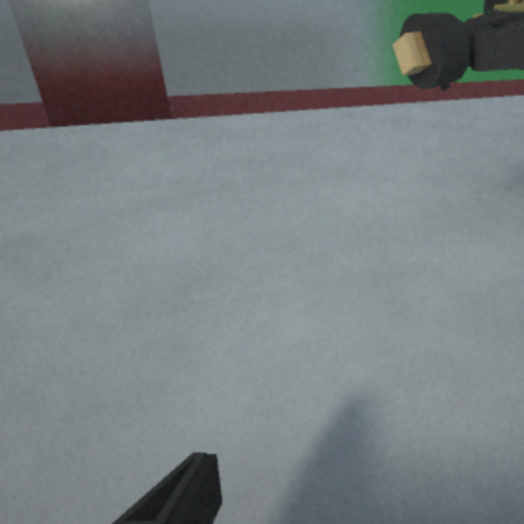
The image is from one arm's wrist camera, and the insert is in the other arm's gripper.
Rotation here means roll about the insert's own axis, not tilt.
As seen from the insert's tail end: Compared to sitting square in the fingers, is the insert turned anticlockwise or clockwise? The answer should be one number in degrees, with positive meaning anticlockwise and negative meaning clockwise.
-28
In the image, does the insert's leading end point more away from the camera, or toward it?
toward
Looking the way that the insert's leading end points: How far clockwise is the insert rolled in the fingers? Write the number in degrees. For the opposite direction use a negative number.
28
